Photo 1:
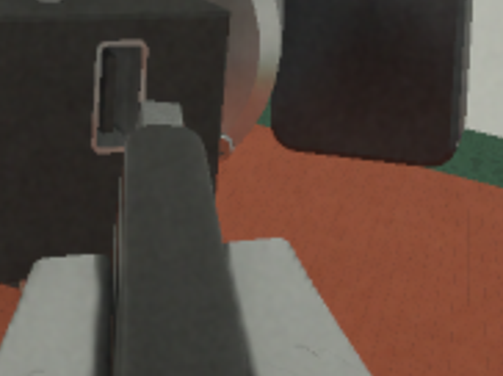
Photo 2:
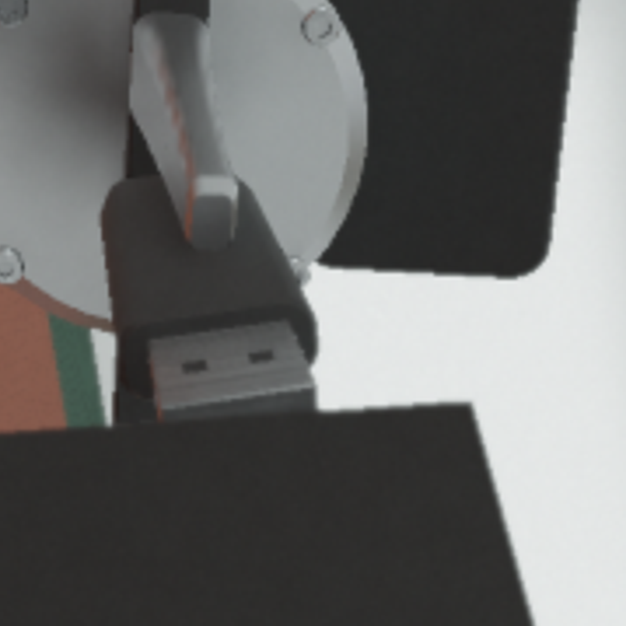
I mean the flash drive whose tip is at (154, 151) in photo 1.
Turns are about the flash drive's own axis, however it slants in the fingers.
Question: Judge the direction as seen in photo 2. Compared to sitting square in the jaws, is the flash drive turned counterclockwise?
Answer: Yes

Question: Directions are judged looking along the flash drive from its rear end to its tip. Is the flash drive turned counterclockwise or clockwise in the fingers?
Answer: Clockwise

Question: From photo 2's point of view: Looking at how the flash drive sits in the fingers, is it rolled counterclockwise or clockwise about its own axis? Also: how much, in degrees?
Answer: 10° counterclockwise
